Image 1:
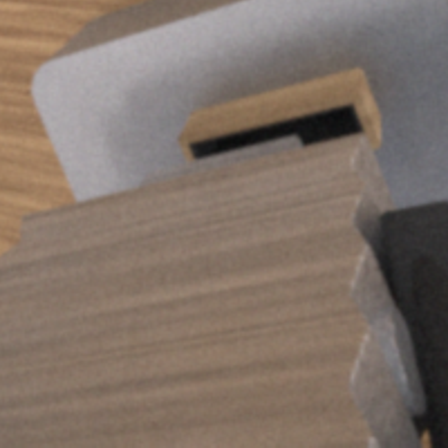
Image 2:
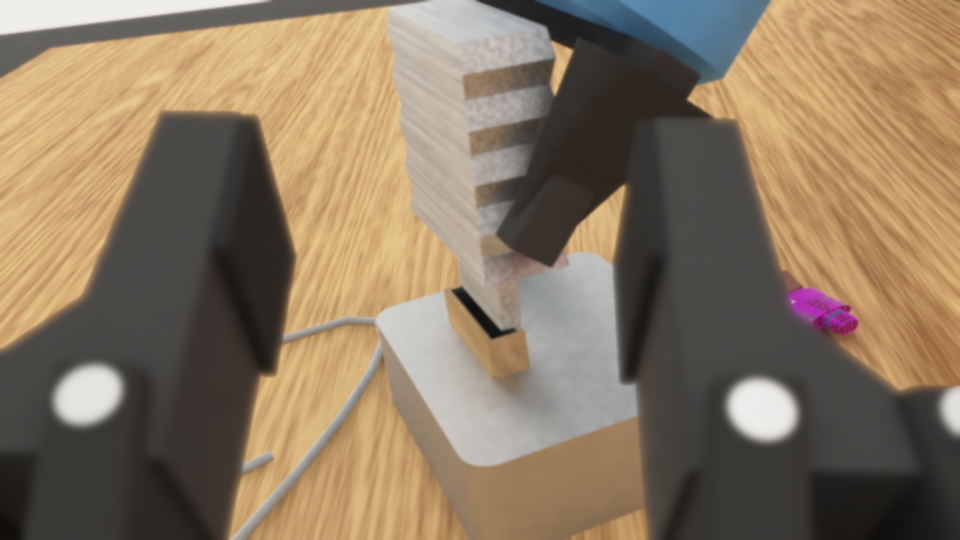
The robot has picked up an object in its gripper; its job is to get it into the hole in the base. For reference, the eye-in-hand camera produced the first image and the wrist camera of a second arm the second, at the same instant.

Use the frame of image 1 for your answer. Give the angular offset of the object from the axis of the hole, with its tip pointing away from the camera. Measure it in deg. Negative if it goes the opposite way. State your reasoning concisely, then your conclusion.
If it were straight, the object would be seen about 32° from end-on
It's seen about 33° from end-on
Its back end leans 33 - 32 = 1° away from the camera, so its tip points towards the camera
So: -1
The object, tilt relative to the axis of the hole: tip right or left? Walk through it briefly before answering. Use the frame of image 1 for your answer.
Tip at (225, 166)
50 mm back along its center line: (159, 396)
If it were straight, that would be at (143, 382)
The difference has a component of 19.4 px right
At about 8.8 px/mm, that's 19.4 / 8.8 = 2.2 mm
Its back end leans asin(2.2 / 50) = 3° that way, so its tip points left
So: left
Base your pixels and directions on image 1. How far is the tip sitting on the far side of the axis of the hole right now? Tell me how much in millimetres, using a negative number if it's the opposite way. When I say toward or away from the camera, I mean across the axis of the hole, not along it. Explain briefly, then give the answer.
Image 1: tip at (225, 166), hole at (274, 142)
Image 2: tip at (490, 305), hole at (482, 309)
Let g be the gap along the axis, d the offset away from image 1's camera, and s the offset to the right in image 1
s ≈ -6.8 mm
In image 1 it looks 6.7 mm out along the axis: 0.48 g + 0.87 d + 0.04 s = 6.7
In image 2 it looks 0.7 mm out along the axis: 0.87 g - 0.17 d + 0.46 s = 0.7
Solving: g = 5.4 mm, d = 5.0 mm
So: 5.0
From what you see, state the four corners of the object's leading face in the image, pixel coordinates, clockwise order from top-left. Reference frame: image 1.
(150, 171), (295, 135), (306, 160), (160, 195)
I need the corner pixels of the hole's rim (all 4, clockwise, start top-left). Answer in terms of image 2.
(454, 290), (472, 285), (512, 331), (493, 337)
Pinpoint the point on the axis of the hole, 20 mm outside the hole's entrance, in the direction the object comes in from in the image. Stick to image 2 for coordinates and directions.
(472, 244)
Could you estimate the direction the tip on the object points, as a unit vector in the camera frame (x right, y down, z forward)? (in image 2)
[0.10, 0.90, 0.42]
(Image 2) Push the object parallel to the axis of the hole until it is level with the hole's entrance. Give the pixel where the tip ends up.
(492, 323)
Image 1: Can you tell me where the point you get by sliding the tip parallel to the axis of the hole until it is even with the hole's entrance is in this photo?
(231, 151)
